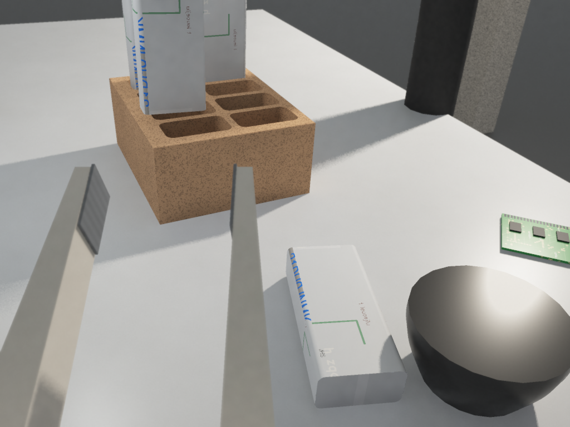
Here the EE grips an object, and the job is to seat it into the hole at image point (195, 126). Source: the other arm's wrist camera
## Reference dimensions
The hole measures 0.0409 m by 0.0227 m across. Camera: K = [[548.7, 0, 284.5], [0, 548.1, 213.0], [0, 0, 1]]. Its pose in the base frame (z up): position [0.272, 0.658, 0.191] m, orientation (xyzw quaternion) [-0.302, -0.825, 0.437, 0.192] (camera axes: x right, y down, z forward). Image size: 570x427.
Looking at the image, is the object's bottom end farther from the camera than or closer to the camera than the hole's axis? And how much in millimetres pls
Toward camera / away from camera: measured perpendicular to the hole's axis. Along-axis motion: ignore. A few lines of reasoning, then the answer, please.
Tip at (173, 107), hole at (195, 126)
Gap along the axis ≈ 7.7 mm
Pushed straight in, it lands at (173, 119)
Its miss has a component of 7.1 px farther from the camera
Scale that way ≈ 0.67 px/mm
Offset = 7.1 / 0.67 = 10.6 mm
Final answer: Farther, 10.6 mm

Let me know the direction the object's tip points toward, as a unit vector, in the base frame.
[0.05, 0.06, -1.00]

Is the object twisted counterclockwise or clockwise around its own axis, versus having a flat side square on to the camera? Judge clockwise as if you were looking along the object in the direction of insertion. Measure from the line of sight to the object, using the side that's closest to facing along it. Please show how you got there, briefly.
Across its tip, its midline runs from (141, 110) to (203, 105)
Square to the camera, that would run from (141, 108) to (203, 107)
So it's rolled about 11° counterclockwise
Final answer: Counterclockwise

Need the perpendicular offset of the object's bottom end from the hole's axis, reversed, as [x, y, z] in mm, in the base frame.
[-5.4, 15.9, 0.0]

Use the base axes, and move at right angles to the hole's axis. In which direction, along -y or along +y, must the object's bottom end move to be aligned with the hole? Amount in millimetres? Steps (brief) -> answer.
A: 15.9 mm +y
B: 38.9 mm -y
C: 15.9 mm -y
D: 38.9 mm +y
Move right ≈ 13.0 mm, along [-0.85, 0.53, 0.00]
Move farther from the camera ≈ -10.6 mm, along [-0.53, -0.85, 0.00]
y: 13.0 × 0.53 + -10.6 × -0.85 = 15.9 mm
Final answer: A

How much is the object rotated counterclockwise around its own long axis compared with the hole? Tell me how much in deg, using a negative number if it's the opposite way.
-4

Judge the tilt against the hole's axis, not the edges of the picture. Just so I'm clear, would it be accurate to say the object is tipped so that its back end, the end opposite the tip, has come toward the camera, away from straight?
No
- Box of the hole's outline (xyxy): [157, 114, 234, 138]
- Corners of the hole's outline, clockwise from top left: (157, 123), (220, 114), (234, 128), (167, 138)
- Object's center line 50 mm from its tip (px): (168, 22)
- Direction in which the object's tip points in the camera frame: [-0.05, 0.88, 0.47]
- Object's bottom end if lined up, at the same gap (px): (195, 114)
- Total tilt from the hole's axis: 5 degrees
